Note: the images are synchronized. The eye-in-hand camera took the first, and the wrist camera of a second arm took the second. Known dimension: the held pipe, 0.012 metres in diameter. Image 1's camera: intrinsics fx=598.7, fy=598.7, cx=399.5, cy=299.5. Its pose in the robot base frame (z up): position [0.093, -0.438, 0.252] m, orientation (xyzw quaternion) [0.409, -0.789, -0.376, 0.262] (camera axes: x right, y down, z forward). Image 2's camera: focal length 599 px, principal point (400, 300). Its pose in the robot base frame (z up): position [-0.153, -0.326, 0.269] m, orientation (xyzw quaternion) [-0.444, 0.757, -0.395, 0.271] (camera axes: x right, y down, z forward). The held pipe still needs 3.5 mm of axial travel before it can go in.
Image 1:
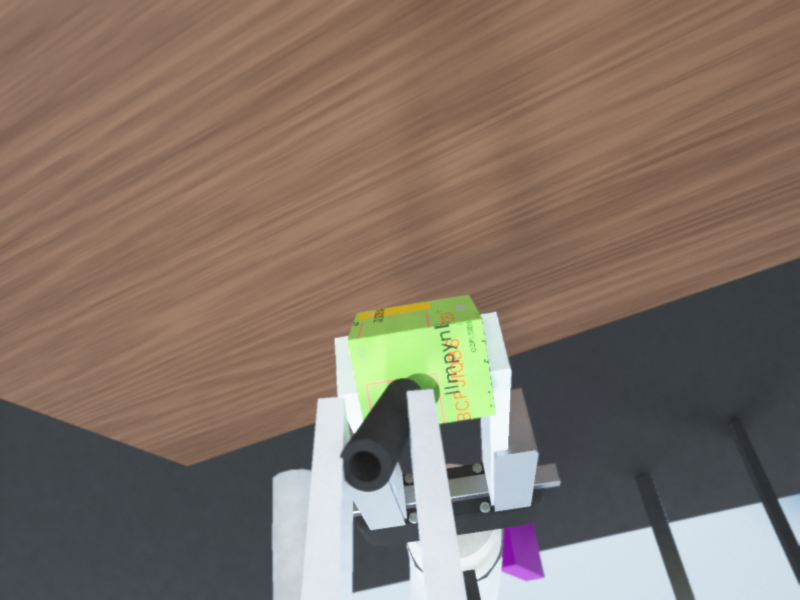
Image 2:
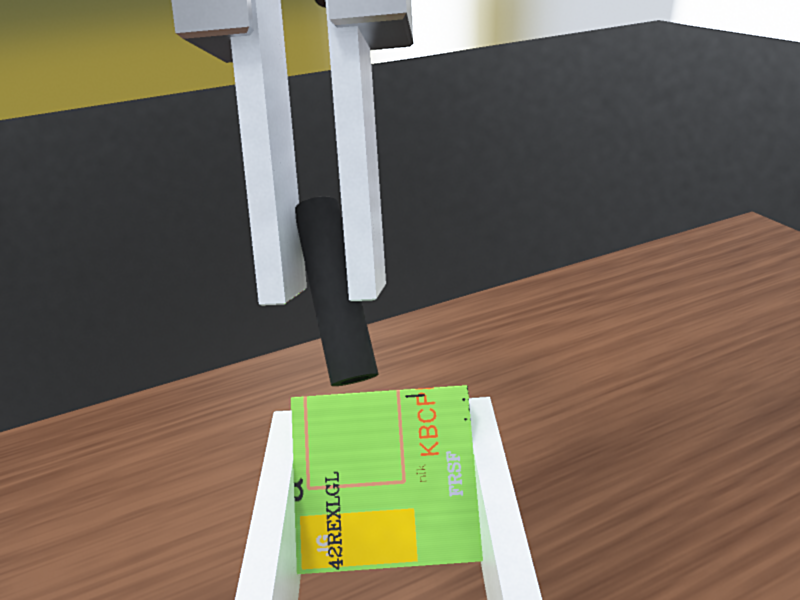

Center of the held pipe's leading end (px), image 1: (404, 397)
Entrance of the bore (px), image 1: (419, 392)
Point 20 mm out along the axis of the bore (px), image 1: (421, 419)
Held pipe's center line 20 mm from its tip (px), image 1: (390, 422)
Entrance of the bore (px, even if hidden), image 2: (374, 393)
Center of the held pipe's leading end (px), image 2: (354, 380)
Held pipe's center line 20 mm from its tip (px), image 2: (337, 302)
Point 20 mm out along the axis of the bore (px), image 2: (369, 312)
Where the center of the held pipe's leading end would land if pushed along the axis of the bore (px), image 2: (355, 394)
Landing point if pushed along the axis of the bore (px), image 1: (404, 393)

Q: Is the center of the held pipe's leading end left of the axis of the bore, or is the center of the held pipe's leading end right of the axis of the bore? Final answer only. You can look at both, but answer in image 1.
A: Left

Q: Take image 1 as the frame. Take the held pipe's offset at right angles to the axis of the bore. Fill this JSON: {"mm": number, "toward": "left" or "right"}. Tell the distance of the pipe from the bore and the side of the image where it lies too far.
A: {"mm": 5, "toward": "left"}

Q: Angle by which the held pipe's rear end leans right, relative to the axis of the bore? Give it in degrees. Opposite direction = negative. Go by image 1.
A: -10.3

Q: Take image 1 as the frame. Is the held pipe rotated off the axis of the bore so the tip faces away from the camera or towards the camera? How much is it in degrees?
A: 2.8° away

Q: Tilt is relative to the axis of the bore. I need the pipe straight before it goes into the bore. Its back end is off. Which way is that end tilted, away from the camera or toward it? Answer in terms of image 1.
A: Toward the camera.
